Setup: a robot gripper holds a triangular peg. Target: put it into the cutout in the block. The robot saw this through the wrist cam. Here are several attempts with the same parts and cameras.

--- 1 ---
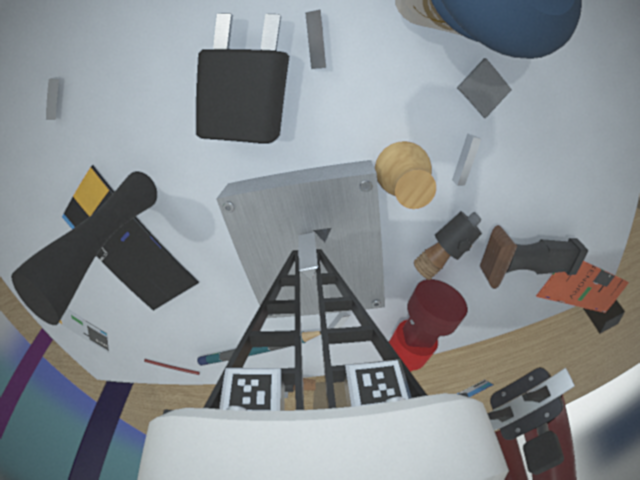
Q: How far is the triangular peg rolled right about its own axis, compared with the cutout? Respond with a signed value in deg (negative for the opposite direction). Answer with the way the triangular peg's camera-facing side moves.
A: -1
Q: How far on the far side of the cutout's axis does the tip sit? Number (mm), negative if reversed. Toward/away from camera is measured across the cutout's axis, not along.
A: +2.2
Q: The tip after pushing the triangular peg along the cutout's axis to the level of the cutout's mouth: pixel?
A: (307, 236)

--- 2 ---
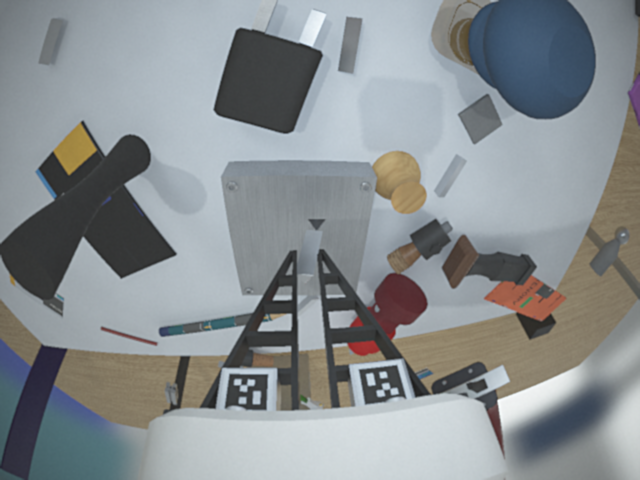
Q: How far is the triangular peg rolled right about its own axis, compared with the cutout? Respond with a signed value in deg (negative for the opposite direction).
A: -3
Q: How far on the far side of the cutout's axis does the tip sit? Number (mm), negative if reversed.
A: -3.6
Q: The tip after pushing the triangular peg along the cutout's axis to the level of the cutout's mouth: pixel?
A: (313, 218)

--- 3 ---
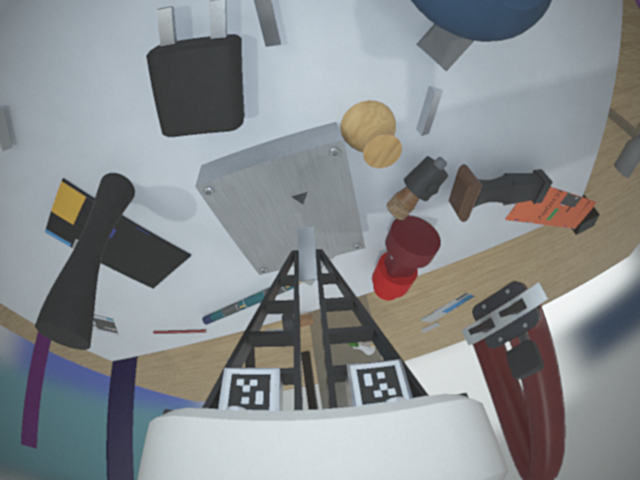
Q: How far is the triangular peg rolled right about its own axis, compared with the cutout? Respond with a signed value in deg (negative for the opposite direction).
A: +3
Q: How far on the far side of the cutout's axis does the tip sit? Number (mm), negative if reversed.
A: +1.3
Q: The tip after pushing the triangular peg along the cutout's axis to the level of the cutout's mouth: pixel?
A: (302, 199)

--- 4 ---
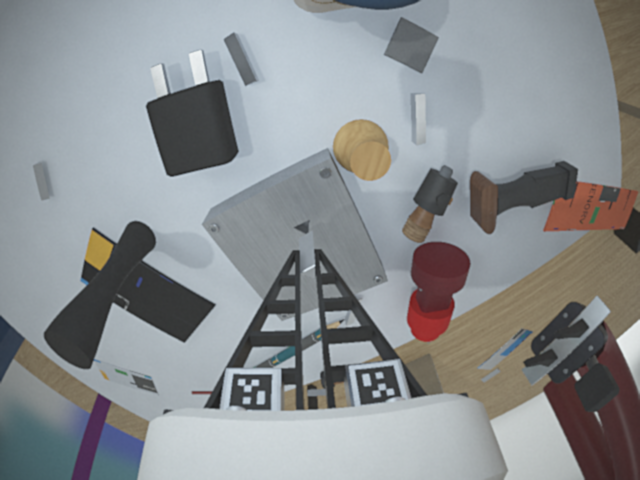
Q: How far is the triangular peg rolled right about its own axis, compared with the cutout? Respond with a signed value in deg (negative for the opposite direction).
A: -6
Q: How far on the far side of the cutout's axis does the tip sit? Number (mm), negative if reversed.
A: -0.7
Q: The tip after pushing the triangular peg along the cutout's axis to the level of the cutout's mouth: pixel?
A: (307, 226)
